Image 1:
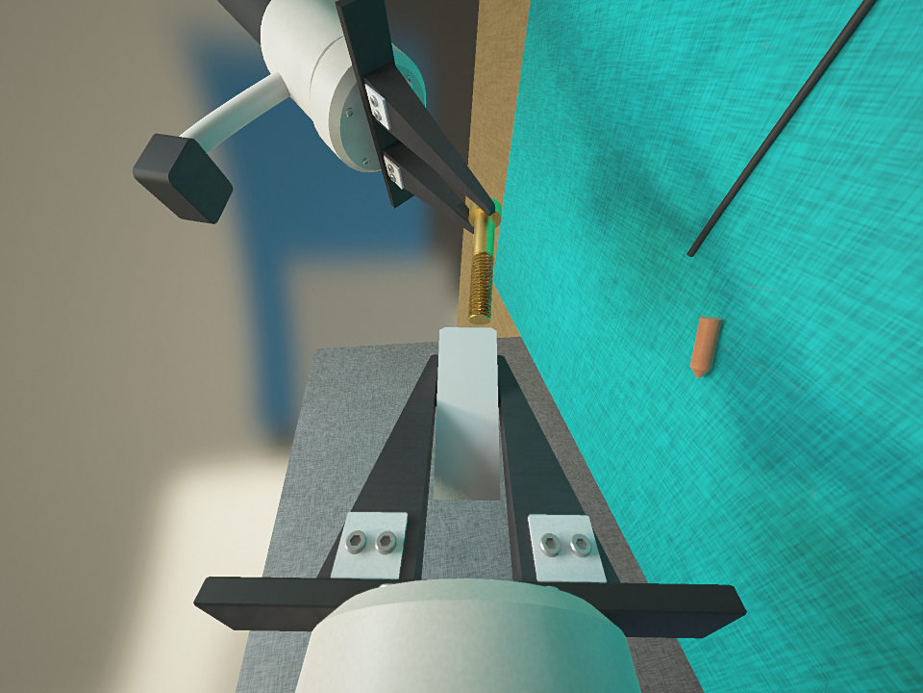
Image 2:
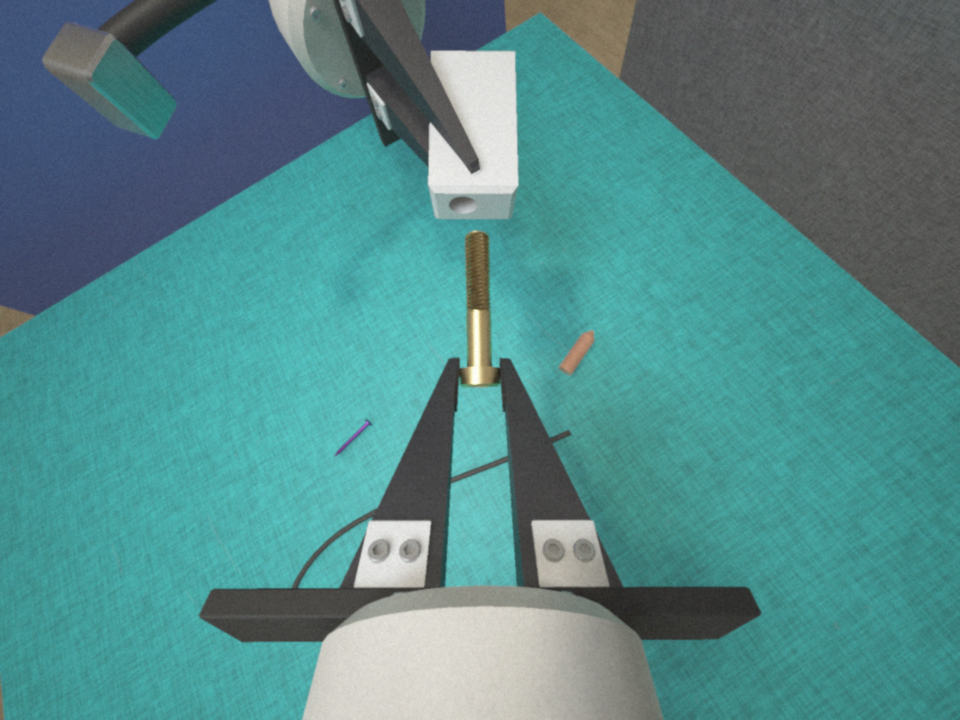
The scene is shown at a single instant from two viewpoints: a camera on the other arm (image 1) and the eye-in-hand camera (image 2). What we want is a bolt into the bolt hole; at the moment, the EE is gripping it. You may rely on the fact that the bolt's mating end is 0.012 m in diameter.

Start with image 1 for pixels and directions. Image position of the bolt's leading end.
(479, 320)

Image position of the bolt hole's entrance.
(464, 337)

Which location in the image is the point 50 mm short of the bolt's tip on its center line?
(484, 238)

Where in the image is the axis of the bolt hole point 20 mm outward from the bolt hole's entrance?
(465, 299)

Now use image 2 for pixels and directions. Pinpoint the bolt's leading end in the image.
(477, 236)

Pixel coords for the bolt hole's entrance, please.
(463, 205)

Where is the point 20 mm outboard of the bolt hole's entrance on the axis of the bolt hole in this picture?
(463, 246)

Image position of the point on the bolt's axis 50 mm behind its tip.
(479, 340)

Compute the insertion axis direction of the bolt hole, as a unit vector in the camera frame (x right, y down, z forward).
[-0.01, -0.99, 0.16]

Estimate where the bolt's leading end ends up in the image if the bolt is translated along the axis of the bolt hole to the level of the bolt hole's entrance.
(477, 214)

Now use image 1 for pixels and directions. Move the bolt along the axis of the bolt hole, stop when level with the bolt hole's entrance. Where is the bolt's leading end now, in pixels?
(479, 341)

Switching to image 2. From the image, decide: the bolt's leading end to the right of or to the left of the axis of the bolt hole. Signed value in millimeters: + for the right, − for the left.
+6.5

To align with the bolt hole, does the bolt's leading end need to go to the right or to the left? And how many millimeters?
Left, 6.5 mm

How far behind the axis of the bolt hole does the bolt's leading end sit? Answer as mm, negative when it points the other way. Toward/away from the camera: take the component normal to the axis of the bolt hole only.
+7.1

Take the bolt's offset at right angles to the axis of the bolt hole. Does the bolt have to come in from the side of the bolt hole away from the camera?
Yes

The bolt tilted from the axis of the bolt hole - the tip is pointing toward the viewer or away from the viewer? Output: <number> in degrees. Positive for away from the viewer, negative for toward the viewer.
-3.2

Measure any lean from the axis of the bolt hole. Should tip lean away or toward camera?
away

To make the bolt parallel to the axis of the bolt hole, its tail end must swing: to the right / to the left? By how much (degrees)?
Left, 0.9 degrees

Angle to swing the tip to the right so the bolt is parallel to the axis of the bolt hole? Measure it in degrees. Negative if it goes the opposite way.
+0.9
